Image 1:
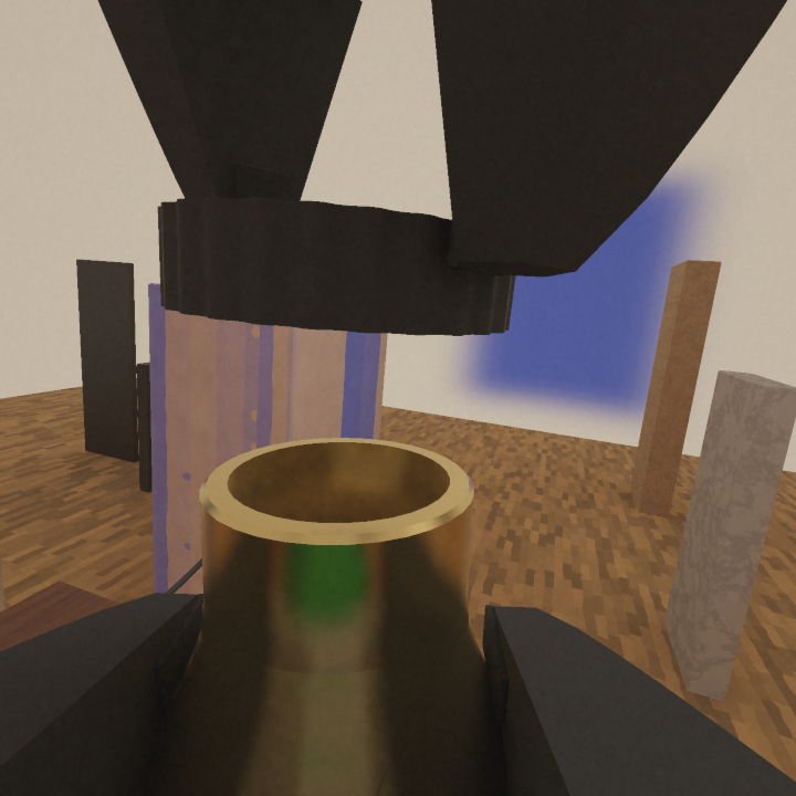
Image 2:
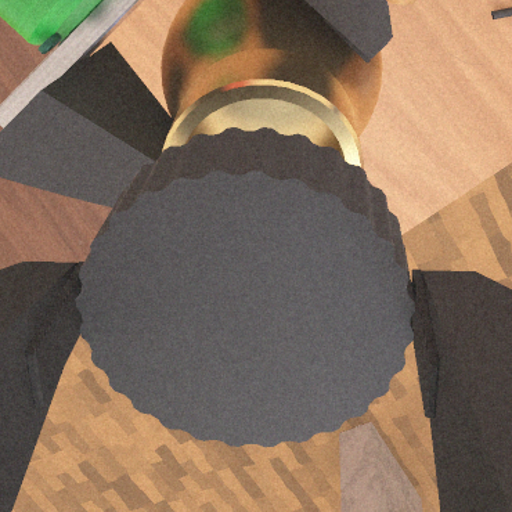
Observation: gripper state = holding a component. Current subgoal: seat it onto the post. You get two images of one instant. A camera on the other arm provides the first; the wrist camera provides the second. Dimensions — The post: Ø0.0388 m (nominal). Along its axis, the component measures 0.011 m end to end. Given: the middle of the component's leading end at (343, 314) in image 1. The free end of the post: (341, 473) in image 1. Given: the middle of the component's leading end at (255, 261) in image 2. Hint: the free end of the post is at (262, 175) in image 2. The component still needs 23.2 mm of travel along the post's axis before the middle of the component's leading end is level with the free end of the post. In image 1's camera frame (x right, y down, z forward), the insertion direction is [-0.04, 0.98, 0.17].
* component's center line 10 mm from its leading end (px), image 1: (347, 239)
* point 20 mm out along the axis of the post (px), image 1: (344, 337)
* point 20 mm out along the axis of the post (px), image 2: (255, 247)
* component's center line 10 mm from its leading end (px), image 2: (246, 313)
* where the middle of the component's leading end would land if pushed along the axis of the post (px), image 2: (263, 174)
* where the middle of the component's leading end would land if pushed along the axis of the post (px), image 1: (341, 473)
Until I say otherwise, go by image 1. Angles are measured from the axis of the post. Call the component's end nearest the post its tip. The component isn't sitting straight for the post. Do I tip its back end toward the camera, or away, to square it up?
Away
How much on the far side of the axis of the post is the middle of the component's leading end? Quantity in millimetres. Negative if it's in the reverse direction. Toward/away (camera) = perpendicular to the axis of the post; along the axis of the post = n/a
0.1
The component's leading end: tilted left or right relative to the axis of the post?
left
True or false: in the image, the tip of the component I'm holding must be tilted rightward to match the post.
True
